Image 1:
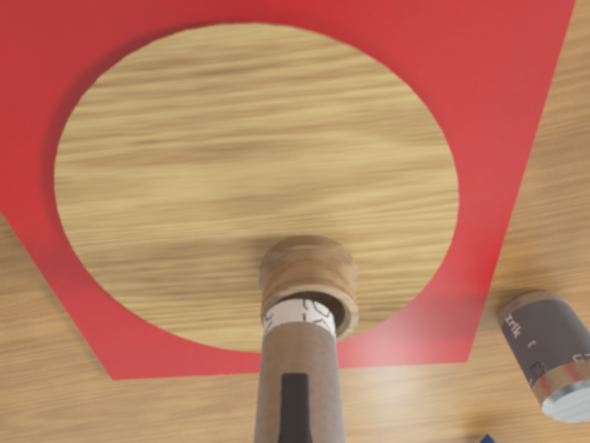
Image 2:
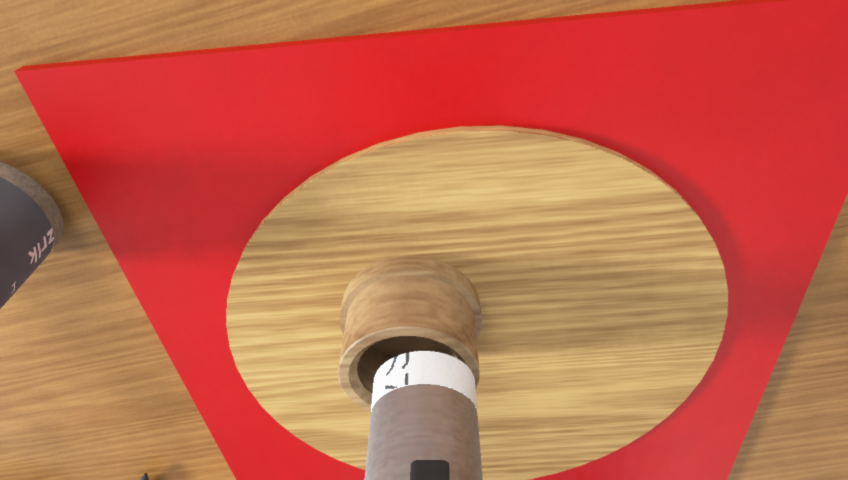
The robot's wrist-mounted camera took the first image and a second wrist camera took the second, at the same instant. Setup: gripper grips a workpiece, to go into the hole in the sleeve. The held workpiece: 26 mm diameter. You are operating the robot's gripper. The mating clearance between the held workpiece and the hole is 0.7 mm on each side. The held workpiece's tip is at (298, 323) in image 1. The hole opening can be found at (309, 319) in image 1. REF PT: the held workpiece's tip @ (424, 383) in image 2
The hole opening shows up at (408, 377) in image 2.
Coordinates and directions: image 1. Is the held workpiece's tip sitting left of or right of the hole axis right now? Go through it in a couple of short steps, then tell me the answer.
Leading end at (298, 323), hole at (309, 319)
Gap along the axis ≈ 1.6 mm
Pushed straight in, it lands at (298, 319)
Its miss has a component of 10.8 px left
Scale that way ≈ 2.66 px/mm
Offset = 10.8 / 2.66 = 4.1 mm
Answer: Left
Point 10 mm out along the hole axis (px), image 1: (310, 342)
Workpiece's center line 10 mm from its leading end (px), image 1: (298, 345)
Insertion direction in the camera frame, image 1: [0.00, -0.60, 0.80]
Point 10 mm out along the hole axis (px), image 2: (407, 410)
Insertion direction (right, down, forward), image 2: [0.00, -0.60, 0.80]
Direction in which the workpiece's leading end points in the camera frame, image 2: [0.00, -0.62, 0.78]
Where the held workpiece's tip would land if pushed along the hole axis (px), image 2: (424, 378)
